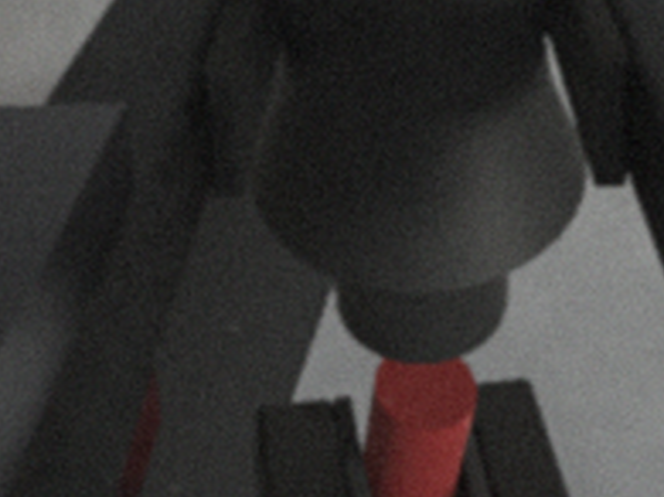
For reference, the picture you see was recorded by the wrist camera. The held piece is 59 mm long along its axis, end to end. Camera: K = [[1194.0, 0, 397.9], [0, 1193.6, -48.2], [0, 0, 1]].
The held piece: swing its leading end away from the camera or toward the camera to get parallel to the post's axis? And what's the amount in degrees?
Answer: toward, 2°
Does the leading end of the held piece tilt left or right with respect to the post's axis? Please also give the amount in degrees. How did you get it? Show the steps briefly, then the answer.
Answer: Leading end at (421, 294)
30 mm back along its center line: (416, 95)
If it were straight, that would be at (459, 96)
The difference has a component of 42.4 px left
At about 9.81 px/mm, that's 42.4 / 9.81 = 4.3 mm
Its rear end leans asin(4.3 / 30) = 8° that way, so its leading end points right
Answer: right, 8°
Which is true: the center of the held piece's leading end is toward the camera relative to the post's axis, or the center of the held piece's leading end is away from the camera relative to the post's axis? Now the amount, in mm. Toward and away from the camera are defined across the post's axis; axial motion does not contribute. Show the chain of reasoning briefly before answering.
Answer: Leading end at (421, 294), post at (425, 384)
Gap along the axis ≈ 18.0 mm
Pushed straight on, it lands at (403, 391)
Its miss has a component of 11.5 px toward the camera
Scale that way ≈ 6.78 px/mm
Offset = 11.5 / 6.78 = 1.7 mm
Answer: toward, 1.7 mm
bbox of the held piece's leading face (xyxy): [335, 229, 508, 366]
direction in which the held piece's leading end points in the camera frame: [0.03, 0.83, 0.55]
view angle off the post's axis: 37°
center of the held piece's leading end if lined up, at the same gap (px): (445, 287)
